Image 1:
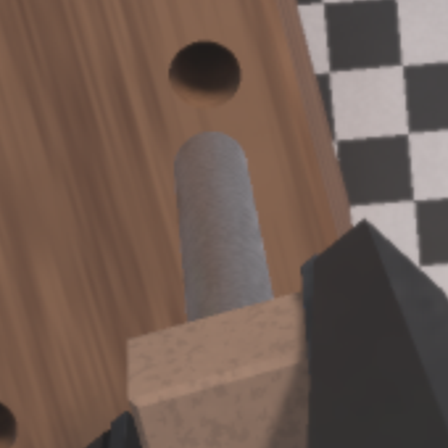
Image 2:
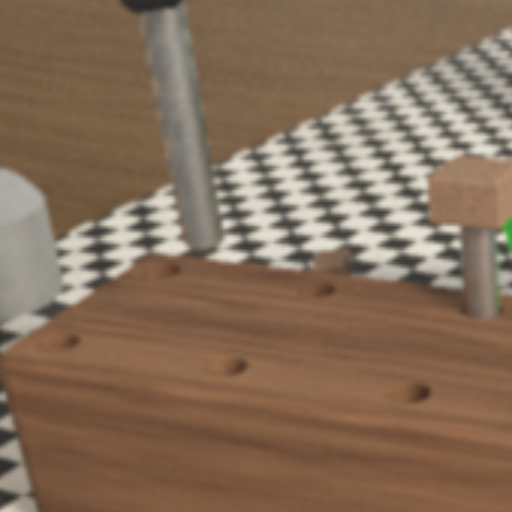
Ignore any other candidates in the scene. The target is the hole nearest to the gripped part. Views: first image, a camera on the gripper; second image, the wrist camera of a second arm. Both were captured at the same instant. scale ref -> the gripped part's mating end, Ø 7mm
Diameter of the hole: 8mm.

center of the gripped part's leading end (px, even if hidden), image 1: x=209, y=161
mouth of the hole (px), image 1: x=204, y=75
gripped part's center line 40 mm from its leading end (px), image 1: x=240, y=374
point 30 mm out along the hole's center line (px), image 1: x=198, y=203
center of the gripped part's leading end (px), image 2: x=205, y=245
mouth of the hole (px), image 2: x=226, y=367
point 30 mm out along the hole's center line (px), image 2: x=198, y=204
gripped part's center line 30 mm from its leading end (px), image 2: x=172, y=68
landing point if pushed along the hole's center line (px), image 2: x=226, y=370
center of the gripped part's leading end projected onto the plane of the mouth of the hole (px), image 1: x=213, y=67

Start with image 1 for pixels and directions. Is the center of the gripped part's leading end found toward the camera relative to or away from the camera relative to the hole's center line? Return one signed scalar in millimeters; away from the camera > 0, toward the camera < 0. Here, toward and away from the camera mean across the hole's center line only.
-1.0

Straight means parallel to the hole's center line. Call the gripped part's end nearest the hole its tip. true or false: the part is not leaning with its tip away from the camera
false

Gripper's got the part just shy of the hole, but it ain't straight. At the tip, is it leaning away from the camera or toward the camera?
Away

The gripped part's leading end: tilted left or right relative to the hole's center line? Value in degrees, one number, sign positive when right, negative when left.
-4

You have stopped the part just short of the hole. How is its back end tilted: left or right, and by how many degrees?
Right, 4°

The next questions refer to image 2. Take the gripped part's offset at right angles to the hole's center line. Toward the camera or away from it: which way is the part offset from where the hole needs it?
Toward

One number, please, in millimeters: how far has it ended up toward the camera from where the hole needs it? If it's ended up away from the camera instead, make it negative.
+1.3 mm
